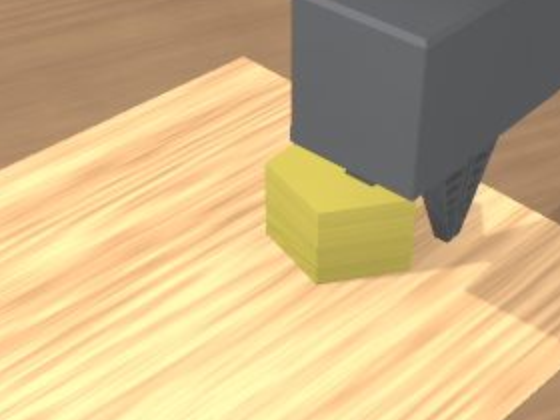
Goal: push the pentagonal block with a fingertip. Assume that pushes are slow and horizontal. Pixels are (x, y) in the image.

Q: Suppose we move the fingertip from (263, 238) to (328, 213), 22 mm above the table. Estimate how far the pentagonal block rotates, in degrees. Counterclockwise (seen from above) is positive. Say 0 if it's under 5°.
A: 15
